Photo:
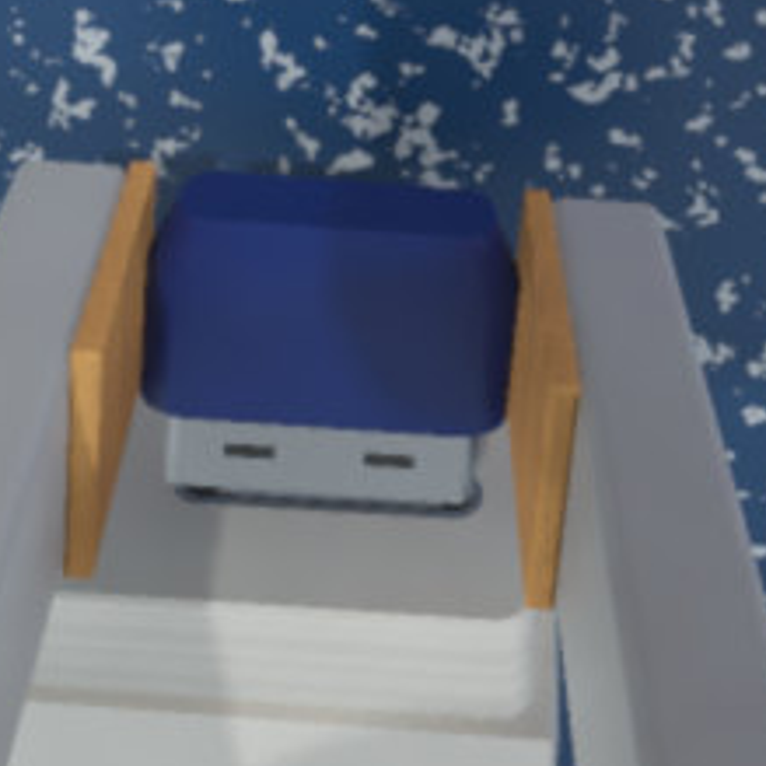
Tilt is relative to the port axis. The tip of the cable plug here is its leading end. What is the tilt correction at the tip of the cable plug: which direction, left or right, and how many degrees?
Right, 6°

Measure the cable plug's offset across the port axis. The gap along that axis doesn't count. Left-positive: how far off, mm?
0.9 mm

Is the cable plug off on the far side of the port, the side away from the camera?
No

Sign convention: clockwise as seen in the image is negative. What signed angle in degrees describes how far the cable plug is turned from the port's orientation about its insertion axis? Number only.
6

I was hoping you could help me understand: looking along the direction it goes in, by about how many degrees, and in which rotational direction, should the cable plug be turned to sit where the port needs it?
6° clockwise

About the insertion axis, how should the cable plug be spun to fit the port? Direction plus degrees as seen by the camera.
CW 6°
